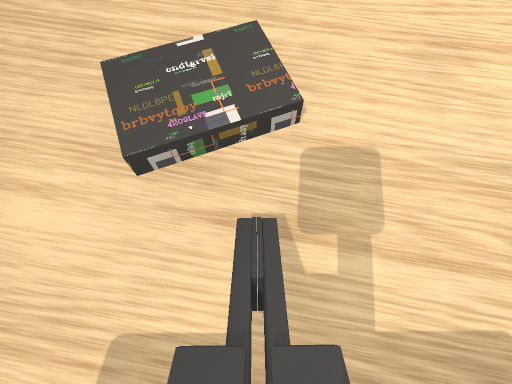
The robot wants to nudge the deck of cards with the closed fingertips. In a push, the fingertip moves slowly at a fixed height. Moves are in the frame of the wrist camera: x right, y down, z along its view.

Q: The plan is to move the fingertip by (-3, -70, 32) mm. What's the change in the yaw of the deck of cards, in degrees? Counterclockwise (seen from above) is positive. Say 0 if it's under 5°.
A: 21

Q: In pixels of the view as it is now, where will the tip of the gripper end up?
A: (251, 91)

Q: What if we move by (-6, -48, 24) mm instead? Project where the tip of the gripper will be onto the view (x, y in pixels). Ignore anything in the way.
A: (244, 130)

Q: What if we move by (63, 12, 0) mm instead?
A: (407, 261)

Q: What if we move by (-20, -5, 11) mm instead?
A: (212, 217)

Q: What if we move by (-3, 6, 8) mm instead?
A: (249, 243)
